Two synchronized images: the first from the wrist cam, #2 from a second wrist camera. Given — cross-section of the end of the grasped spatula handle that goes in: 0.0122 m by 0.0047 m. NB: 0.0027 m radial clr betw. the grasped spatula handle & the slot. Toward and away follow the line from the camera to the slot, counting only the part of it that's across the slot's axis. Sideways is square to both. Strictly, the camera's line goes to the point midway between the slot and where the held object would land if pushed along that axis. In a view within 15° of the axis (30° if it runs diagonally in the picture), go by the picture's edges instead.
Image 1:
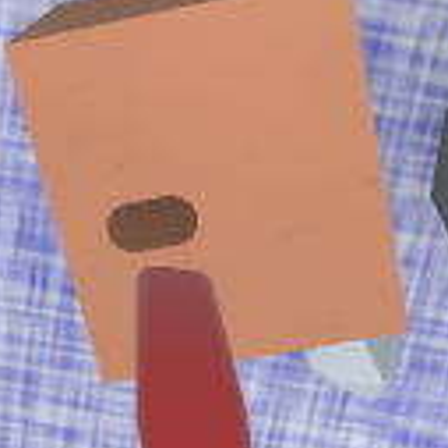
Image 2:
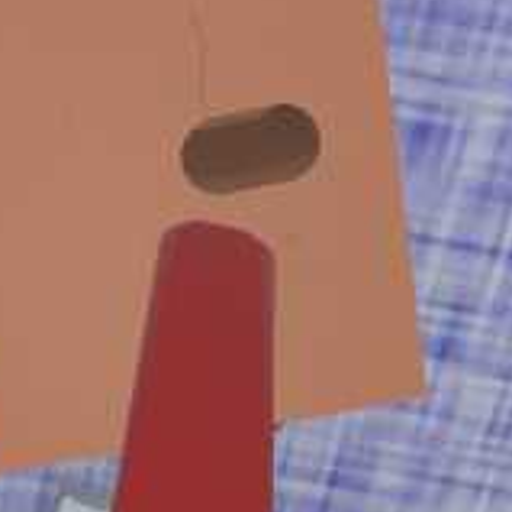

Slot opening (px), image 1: [152, 224]
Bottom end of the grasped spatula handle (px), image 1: [173, 276]
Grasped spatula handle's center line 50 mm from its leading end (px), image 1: [192, 420]
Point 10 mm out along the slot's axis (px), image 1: [145, 246]
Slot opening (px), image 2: [250, 149]
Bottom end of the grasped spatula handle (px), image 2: [218, 236]
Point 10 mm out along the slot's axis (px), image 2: [261, 171]
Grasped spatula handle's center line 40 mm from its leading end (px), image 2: [197, 461]
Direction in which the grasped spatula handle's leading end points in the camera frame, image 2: [0.16, -0.48, 0.86]
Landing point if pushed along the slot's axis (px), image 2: [197, 169]
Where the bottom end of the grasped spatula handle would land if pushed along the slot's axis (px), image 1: [186, 212]

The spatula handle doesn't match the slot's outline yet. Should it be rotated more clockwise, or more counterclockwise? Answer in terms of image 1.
It should be rotated more counterclockwise.

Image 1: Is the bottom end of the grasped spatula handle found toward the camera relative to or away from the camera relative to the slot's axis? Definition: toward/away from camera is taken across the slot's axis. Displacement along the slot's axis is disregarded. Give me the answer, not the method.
Toward

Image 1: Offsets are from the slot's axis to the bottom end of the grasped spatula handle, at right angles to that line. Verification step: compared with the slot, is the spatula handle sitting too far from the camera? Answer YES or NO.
NO

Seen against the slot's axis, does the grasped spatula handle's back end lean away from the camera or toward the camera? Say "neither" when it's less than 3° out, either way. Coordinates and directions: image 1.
Toward

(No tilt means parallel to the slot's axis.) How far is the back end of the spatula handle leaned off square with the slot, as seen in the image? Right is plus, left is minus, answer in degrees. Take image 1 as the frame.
5°

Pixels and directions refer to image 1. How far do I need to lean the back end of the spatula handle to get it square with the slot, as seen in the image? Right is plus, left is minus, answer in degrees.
-5°

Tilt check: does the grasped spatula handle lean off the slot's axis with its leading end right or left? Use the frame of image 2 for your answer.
Right

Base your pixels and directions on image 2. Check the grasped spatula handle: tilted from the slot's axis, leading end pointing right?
Yes
